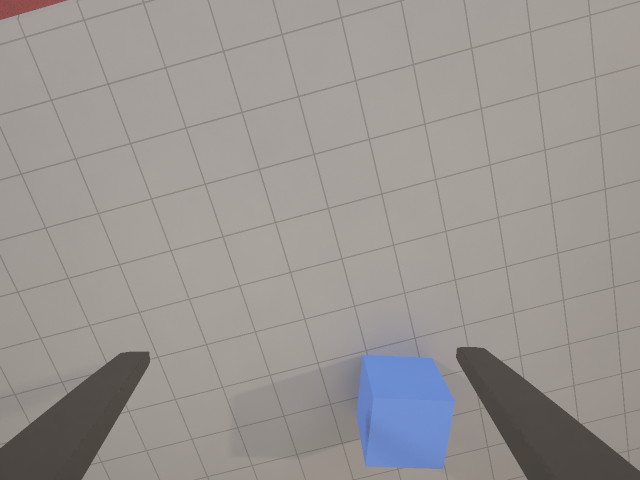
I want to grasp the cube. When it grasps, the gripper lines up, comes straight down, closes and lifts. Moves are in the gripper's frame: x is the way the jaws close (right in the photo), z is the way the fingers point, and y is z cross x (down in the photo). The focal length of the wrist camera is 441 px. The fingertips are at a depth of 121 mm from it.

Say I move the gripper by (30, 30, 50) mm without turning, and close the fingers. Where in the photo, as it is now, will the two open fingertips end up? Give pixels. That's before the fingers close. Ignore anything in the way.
(275, 358) and (482, 355)

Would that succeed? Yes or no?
No

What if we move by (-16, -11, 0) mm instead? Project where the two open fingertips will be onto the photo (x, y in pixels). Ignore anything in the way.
(85, 318) and (402, 315)

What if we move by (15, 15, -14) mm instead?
(197, 438) and (525, 432)

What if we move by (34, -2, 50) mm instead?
(283, 282) and (500, 280)
